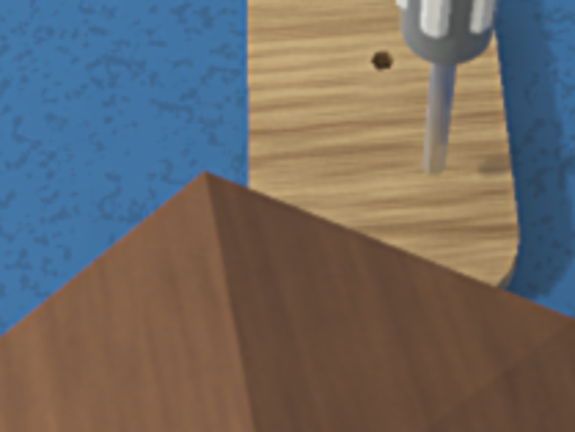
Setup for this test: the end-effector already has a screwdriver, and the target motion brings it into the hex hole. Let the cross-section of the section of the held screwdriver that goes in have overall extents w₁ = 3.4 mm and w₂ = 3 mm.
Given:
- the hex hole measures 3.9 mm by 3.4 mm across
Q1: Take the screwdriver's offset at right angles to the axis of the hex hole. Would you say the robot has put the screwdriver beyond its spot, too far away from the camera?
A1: No
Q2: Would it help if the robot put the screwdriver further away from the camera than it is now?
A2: Yes
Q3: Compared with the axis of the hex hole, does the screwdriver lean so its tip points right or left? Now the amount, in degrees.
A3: left, 5°
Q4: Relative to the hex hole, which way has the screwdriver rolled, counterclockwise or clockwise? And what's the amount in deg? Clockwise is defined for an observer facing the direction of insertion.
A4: Can't tell exactly from this view: somewhere between 18° clockwise and 17° counterclockwise. A closer look or another angle would help.
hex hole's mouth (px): (382, 60)
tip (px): (433, 166)
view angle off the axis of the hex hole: 31°
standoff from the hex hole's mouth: 4.8 mm
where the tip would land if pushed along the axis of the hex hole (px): (434, 180)
